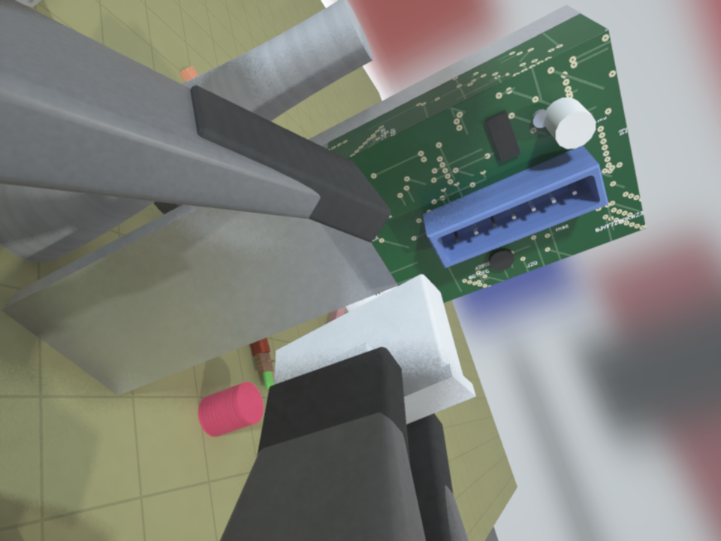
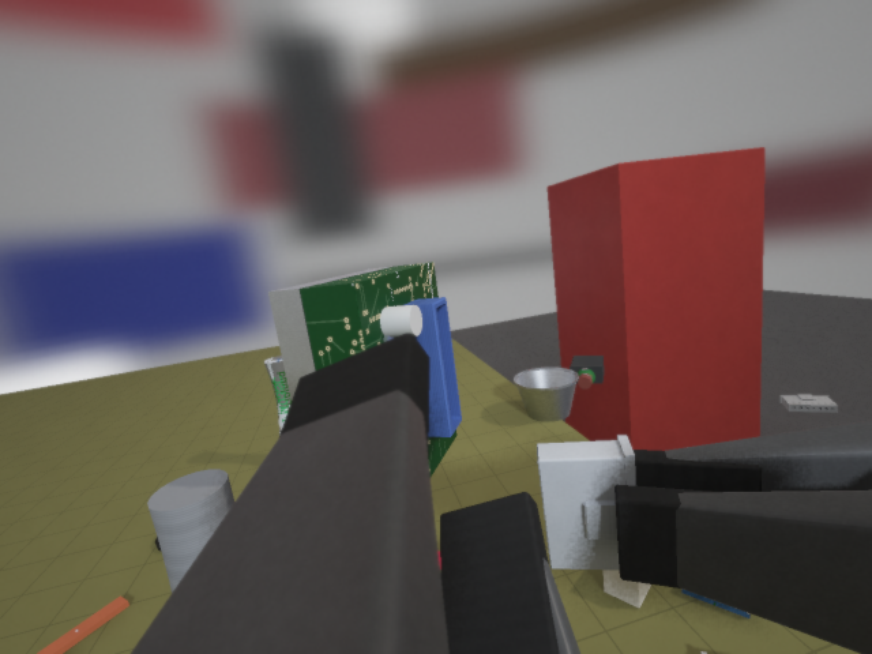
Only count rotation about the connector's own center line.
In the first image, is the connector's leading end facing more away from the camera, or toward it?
Away

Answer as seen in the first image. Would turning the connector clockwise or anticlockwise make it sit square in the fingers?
Clockwise

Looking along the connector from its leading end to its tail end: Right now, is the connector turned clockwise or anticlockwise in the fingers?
Clockwise

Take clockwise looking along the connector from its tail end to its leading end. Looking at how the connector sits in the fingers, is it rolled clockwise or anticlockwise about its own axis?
Anticlockwise
